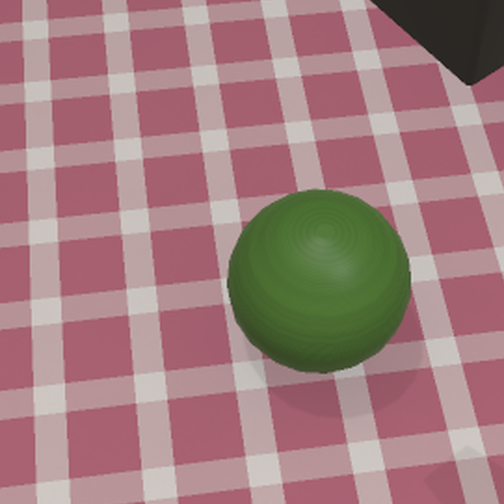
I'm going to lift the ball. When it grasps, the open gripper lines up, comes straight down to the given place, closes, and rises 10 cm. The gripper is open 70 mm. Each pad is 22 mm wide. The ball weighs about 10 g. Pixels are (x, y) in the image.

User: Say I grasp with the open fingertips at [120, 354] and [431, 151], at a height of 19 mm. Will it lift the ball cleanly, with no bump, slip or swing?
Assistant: Yes
